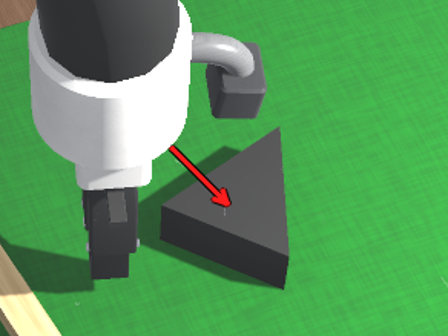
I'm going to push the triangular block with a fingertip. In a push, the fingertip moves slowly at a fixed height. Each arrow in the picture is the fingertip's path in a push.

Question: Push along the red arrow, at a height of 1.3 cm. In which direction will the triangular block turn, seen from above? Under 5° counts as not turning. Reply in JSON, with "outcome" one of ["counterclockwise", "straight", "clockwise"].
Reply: {"outcome": "straight"}
